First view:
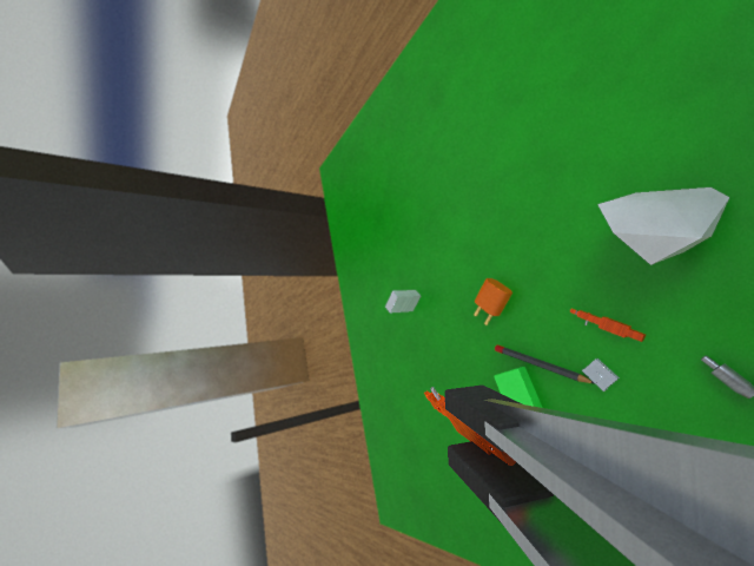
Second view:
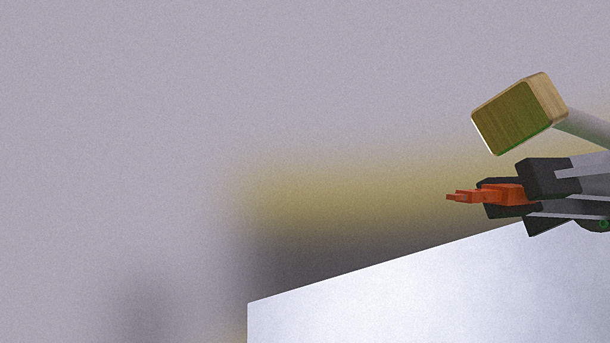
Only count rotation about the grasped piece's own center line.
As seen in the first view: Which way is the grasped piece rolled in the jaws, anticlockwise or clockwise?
Anticlockwise
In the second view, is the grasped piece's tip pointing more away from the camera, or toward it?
Toward
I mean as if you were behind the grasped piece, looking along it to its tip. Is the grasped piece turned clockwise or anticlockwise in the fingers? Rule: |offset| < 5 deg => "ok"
Anticlockwise
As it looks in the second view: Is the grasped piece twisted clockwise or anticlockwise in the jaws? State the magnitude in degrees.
Clockwise, 29 deg
